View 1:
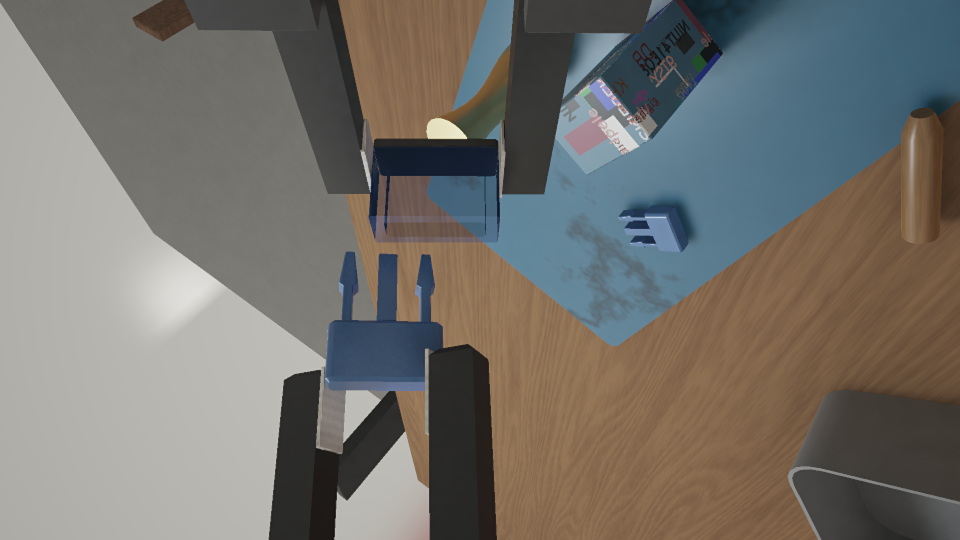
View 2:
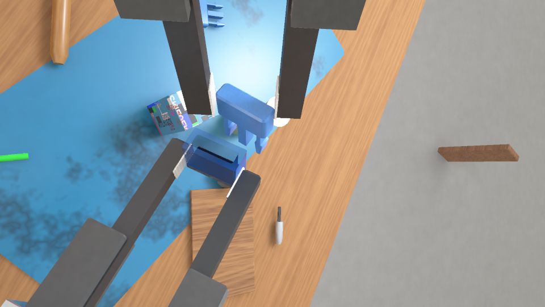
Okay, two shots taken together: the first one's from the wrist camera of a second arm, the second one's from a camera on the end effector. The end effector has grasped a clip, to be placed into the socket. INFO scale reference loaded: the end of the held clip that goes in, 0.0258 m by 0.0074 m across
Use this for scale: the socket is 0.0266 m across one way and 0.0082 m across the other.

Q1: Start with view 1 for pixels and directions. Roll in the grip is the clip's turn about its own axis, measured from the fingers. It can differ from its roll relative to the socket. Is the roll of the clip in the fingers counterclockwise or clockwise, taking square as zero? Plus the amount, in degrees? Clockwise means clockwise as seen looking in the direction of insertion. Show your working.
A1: Across its leading end, its midline runs from x=345, y=257 to x=429, y=260
Square in the fingers, that would run from x=352, y=267 to x=425, y=250
So it's rolled about 31° clockwise
Final answer: 31° clockwise

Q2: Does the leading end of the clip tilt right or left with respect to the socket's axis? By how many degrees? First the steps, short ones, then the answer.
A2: Leading end at x=387, y=258
30 mm back along its center line: x=385, y=362
If it were straight, that would be at x=382, y=363
The difference has a component of 3.1 px right
At about 3.89 px/mm, that's 3.1 / 3.89 = 0.8 mm
Its rear end leans asin(0.8 / 30) = 2° that way, so its leading end points left
Final answer: 2° left

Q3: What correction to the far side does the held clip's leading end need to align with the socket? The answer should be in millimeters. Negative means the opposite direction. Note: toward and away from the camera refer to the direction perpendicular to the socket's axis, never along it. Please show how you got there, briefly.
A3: View 1: leading end at x=387, y=258, socket at x=435, y=229
View 2: leading end at x=246, y=139, socket at x=214, y=148
Let g be the gap along the axis, d the offset away from view 1's camera, and s the offset to the right in view 1
s ≈ -12.5 mm
In view 1 it looks 8.4 mm out along the axis: 0.89 g + 0.46 d + 0.02 s = 8.4
In view 2 it looks 18.0 mm across the axis (right is positive): 0.63 d - 0.78 s = 18.0
Solving: g = 3.0 mm, d = 13.1 mm
Final answer: -13.1

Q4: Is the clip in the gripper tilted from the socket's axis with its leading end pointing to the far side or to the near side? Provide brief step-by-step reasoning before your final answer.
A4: Leading end at x=387, y=258
30 mm back along its center line: x=385, y=362
If it were straight, that would be at x=382, y=363
The difference has a component of 1.1 px to the near side
At about 1.05 px/mm, that's 1.1 / 1.05 = 1.0 mm
Its rear end leans asin(1.0 / 30) = 2° that way, so its leading end points to the far side
Final answer: far side

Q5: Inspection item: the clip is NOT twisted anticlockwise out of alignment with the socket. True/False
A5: True

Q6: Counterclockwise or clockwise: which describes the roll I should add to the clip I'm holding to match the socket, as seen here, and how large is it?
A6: Counterclockwise, 8°.
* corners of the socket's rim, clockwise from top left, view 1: x=383, y=222, x=486, y=222, x=485, y=236, x=386, y=236
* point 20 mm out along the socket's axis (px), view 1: x=434, y=300
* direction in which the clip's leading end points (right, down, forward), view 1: [-0.04, -0.90, 0.43]
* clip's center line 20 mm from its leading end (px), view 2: x=245, y=120
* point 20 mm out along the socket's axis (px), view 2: x=212, y=129
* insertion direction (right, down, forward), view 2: [-0.09, 0.49, 0.87]
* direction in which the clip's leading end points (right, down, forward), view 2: [-0.05, 0.47, 0.88]
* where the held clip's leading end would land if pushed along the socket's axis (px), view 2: x=245, y=142
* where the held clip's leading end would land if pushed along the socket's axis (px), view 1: x=388, y=249

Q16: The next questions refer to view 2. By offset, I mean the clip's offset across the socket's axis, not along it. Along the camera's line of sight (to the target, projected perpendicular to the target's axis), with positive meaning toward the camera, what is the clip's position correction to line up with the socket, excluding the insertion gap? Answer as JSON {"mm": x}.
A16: {"mm": 3.8}

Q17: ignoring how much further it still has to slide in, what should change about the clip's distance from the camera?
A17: make it closer
